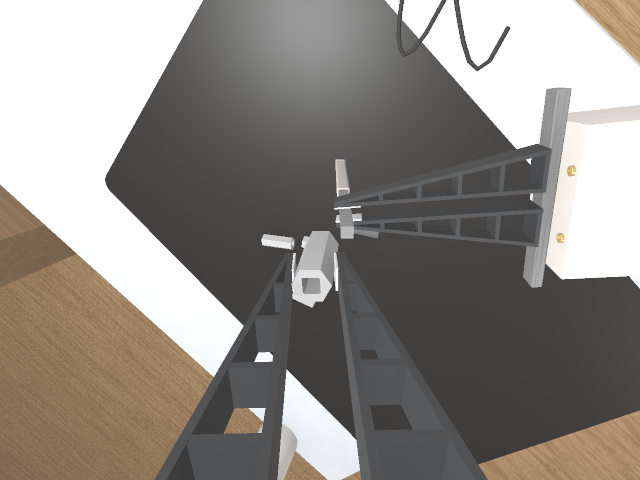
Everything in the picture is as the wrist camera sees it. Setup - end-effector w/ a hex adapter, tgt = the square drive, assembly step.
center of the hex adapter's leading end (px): [321, 244]
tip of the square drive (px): [347, 232]
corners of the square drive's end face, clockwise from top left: [340, 226], [353, 226], [353, 238], [340, 238]
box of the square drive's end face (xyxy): [340, 226, 353, 238]
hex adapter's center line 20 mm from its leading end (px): [316, 264]
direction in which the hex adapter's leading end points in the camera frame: [0.12, -0.42, 0.90]
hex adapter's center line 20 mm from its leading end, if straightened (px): [320, 264]
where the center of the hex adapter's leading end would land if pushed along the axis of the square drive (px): [322, 233]
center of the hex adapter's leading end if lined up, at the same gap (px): [348, 243]
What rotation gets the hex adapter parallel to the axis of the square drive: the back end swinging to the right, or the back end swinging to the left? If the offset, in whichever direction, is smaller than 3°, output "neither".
right
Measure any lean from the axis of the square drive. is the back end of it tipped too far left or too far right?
left
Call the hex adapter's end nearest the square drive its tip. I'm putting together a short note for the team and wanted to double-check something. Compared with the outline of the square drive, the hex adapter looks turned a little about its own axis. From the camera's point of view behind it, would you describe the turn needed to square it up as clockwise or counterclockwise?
Clockwise
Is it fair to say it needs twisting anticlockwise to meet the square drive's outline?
No
